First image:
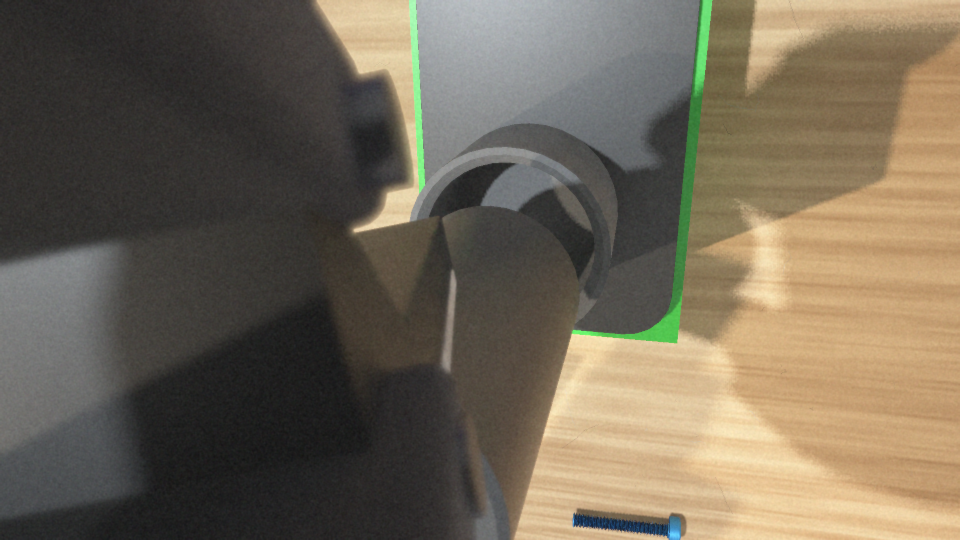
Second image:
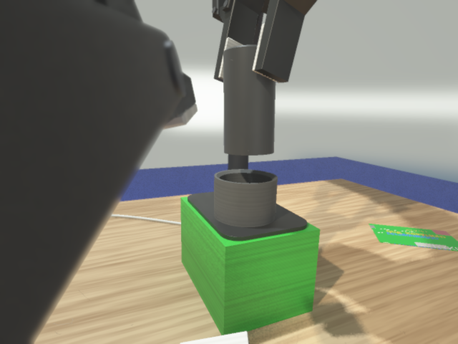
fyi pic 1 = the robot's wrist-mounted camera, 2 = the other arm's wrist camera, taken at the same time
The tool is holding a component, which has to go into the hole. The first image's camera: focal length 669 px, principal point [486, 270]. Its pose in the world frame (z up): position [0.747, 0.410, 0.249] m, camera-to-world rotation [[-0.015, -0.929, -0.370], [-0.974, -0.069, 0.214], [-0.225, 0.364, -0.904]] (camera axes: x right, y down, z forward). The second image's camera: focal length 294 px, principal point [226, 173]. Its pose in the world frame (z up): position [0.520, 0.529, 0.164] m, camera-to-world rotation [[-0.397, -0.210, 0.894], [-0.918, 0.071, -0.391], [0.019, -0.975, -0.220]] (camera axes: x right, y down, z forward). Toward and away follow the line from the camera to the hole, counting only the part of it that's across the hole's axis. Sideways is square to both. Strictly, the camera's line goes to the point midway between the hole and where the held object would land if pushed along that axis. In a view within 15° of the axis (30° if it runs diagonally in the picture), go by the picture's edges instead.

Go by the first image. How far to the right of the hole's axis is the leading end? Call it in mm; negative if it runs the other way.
+1.5
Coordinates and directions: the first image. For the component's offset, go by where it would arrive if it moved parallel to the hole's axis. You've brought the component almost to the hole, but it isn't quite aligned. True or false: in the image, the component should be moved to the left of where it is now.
True
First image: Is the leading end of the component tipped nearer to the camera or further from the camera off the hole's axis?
Further
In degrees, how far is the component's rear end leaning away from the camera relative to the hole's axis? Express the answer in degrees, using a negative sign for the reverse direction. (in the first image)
-2
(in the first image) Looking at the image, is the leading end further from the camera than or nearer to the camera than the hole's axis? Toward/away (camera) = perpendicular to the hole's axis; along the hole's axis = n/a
Further
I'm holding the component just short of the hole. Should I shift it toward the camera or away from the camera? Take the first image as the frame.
I should shift it toward the camera.
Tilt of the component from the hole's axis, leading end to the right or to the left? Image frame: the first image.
Right
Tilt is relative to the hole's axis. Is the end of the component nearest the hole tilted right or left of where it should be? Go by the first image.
right
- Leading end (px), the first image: [490, 292]
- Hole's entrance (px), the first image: [506, 250]
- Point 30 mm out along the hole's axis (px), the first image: [471, 309]
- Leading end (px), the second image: [248, 152]
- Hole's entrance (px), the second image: [245, 175]
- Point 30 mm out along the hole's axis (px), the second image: [247, 132]
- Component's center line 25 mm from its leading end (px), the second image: [249, 114]
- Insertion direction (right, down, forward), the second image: [-0.02, 0.98, 0.22]
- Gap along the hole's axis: 16.9 mm
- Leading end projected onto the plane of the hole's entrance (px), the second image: [247, 176]
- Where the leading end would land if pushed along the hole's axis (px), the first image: [507, 261]
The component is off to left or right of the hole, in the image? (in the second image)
Right
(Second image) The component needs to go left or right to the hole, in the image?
Left
